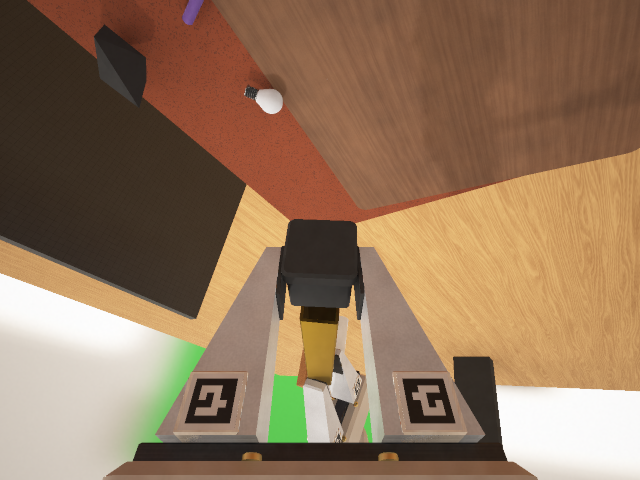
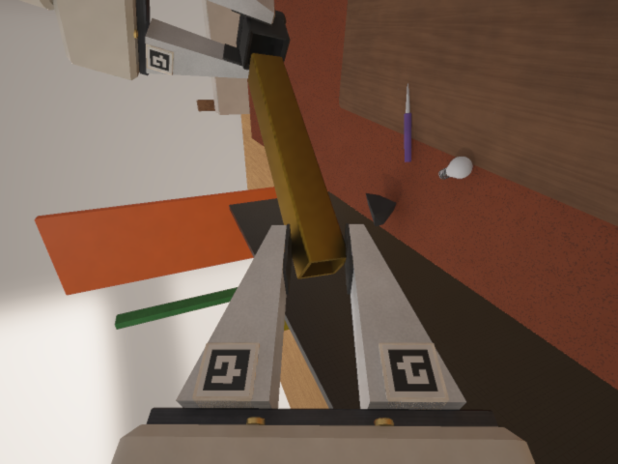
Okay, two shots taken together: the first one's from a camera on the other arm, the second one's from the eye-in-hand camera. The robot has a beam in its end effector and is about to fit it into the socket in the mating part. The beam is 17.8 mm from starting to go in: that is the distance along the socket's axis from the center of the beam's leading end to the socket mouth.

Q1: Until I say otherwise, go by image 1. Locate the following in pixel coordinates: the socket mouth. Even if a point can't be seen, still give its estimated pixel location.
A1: (321, 281)
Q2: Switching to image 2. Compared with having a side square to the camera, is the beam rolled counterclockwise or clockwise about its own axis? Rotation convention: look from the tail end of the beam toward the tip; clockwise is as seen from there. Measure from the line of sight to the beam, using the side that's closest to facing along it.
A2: clockwise
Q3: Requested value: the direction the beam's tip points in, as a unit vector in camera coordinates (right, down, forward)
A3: [-0.25, -0.87, 0.43]
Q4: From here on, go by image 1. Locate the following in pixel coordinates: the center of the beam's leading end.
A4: (320, 304)
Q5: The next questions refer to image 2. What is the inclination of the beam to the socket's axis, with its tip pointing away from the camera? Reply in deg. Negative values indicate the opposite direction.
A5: -1
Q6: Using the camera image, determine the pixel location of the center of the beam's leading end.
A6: (264, 69)
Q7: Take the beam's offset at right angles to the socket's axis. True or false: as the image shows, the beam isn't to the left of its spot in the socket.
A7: False
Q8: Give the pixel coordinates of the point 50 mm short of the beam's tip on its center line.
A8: (281, 126)
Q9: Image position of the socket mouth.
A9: (266, 53)
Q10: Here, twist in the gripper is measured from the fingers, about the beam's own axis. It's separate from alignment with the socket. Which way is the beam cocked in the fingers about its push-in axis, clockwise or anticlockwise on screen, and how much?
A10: clockwise, 19°
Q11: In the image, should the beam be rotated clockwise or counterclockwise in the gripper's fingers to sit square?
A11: counterclockwise
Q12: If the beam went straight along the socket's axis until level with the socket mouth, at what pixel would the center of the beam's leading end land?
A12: (260, 53)
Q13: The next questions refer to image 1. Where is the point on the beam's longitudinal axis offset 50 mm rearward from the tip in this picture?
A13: (320, 337)
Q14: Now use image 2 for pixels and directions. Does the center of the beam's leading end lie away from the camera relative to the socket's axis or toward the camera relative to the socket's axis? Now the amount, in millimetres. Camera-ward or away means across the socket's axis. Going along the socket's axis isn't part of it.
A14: toward, 1.4 mm
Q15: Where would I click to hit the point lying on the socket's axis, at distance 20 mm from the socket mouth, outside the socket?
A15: (270, 72)
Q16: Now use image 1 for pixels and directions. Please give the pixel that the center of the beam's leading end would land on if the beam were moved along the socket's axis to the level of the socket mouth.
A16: (320, 287)
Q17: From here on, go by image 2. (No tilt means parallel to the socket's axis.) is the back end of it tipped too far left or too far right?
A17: right
